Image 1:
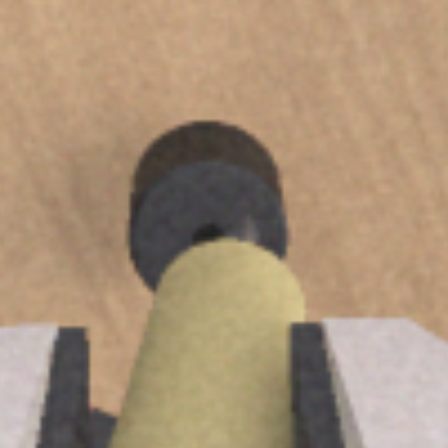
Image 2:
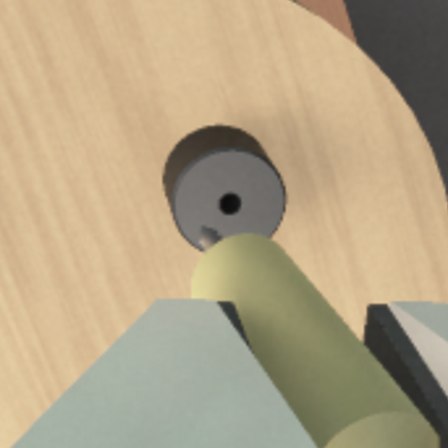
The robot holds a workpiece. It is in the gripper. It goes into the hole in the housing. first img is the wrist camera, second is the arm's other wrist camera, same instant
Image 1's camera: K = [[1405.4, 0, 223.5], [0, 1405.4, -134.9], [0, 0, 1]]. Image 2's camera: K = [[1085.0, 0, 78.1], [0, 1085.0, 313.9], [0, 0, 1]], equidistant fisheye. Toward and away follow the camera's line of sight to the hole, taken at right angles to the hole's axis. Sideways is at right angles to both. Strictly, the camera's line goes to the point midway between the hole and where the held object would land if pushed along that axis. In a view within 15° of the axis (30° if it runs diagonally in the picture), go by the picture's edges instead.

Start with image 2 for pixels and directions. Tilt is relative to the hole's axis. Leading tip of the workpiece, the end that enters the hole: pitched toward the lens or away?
Toward the lens
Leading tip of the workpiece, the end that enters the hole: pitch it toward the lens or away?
Away
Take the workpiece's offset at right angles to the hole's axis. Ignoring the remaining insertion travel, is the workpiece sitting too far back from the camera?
Yes.
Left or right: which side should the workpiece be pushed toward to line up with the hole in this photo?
right
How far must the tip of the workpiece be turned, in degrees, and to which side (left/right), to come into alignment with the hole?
6 degrees, right
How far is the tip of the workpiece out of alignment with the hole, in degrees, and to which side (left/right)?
6 degrees, left
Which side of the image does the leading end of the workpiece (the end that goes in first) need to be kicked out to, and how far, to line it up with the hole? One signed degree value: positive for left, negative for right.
-6°
